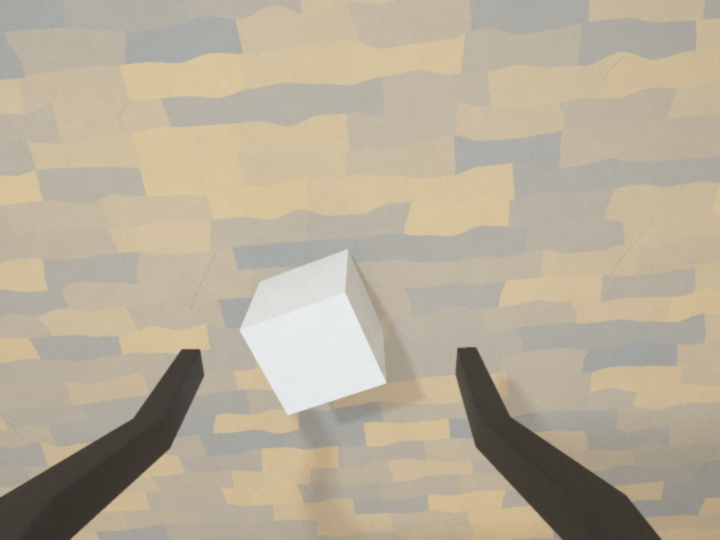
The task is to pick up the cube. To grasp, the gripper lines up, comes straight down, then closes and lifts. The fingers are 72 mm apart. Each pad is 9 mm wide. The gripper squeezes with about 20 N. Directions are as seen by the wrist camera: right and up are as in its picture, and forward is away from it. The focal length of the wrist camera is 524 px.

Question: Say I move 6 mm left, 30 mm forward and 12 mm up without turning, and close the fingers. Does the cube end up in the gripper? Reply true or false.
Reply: true

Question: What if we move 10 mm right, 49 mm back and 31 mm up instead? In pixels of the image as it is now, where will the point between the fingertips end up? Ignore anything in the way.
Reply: [368, 245]

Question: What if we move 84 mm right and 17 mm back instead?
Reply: [657, 373]

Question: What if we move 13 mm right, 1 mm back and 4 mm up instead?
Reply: [376, 348]

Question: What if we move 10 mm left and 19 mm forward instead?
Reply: [301, 351]

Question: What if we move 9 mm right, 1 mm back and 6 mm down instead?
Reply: [360, 382]

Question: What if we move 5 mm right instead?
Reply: [346, 362]

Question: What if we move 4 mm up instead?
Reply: [329, 347]
